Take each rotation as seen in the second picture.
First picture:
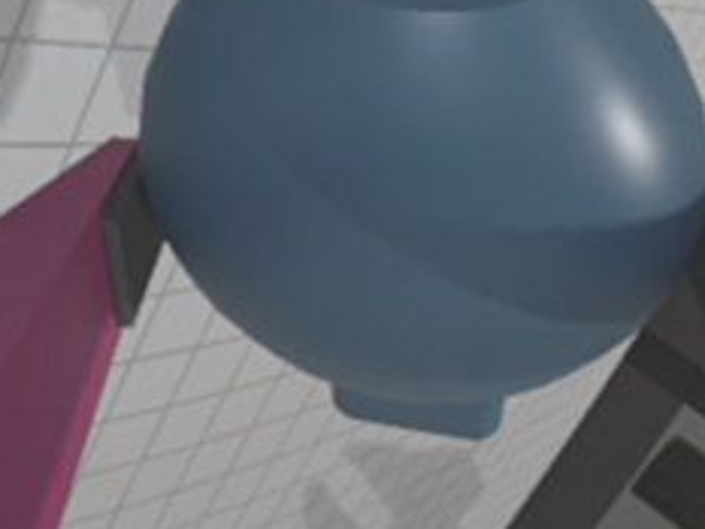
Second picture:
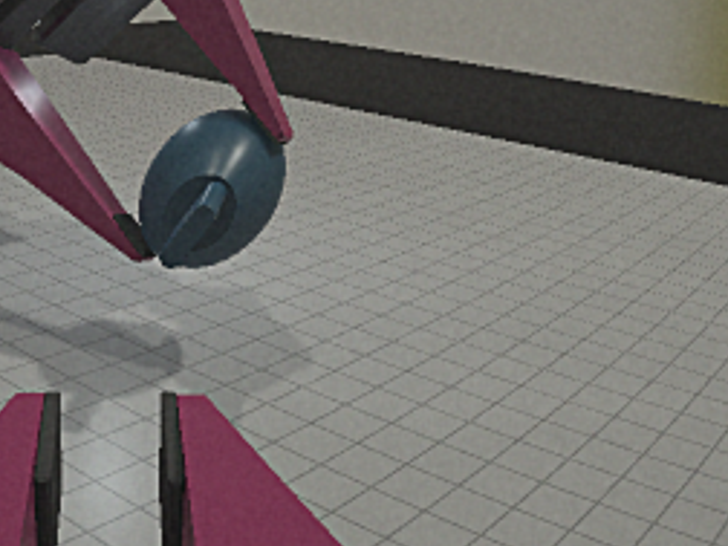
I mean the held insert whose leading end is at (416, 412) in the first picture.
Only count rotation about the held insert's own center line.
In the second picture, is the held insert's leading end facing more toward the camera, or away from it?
toward
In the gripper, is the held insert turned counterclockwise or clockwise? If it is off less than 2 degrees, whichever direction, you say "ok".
counterclockwise
